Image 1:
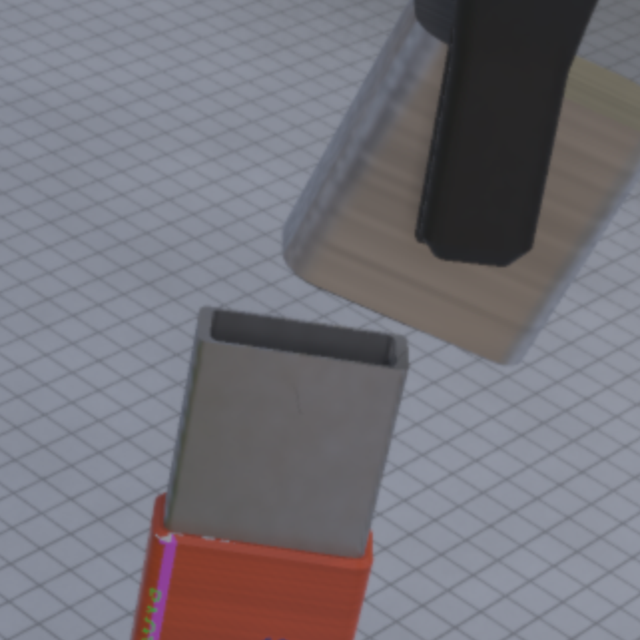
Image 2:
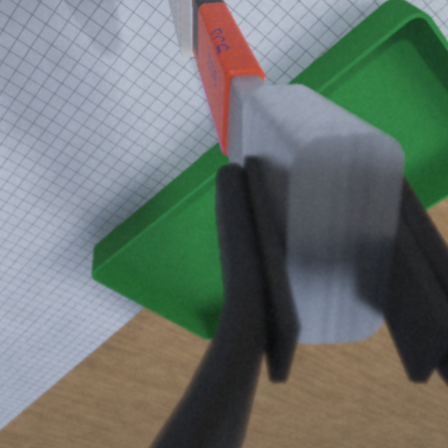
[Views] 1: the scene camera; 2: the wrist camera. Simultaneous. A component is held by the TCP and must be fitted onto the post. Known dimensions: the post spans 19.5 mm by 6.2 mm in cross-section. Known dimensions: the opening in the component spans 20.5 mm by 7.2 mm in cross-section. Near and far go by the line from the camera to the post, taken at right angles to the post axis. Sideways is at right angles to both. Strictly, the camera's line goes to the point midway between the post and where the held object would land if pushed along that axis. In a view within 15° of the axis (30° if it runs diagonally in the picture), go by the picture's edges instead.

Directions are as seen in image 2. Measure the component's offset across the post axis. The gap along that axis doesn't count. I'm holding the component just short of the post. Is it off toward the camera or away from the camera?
It's off toward the camera.
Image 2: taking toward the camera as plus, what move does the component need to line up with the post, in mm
-7.6 mm
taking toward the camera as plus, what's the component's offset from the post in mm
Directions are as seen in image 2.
+7.6 mm
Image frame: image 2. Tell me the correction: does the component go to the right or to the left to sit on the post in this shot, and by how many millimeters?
To the left, 2.5 millimeters
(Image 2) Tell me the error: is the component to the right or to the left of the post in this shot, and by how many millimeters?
To the right, 2.5 millimeters
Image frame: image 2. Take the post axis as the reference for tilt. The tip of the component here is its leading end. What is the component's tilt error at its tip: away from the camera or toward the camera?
The tip is off by 16° away from the camera.
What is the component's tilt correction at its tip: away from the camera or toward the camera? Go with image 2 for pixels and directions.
The tip needs 16° toward the camera.
